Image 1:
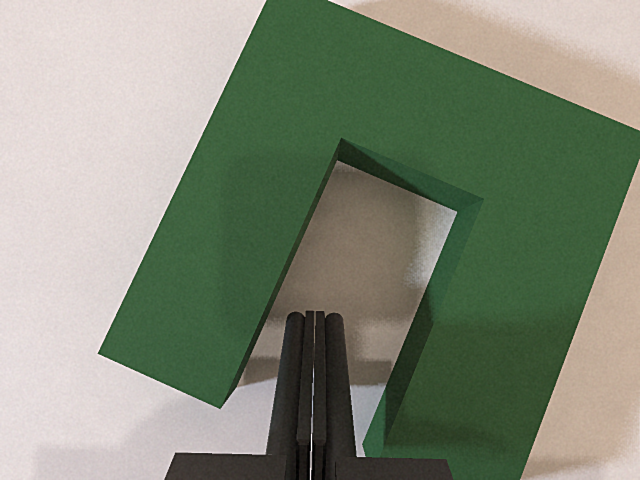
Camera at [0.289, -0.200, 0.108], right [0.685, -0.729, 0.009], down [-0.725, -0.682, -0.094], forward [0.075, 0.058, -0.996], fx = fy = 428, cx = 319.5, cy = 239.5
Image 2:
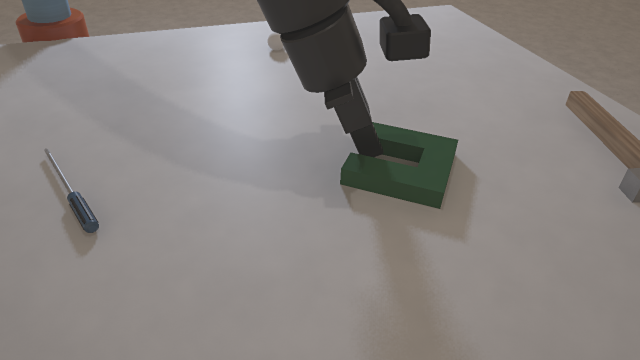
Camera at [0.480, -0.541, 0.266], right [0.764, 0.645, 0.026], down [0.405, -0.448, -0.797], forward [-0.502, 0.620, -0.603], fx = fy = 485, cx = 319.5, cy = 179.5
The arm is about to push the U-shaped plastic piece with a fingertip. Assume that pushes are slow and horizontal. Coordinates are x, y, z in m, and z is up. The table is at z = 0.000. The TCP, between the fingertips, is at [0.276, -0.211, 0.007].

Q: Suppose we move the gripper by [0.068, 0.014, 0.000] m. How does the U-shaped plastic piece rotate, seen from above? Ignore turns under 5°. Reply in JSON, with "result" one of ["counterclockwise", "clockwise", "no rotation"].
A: {"result": "no rotation"}

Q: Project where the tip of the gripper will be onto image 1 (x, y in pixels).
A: [461, 104]

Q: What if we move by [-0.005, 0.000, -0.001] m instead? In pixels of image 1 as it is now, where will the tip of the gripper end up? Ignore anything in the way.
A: [300, 366]
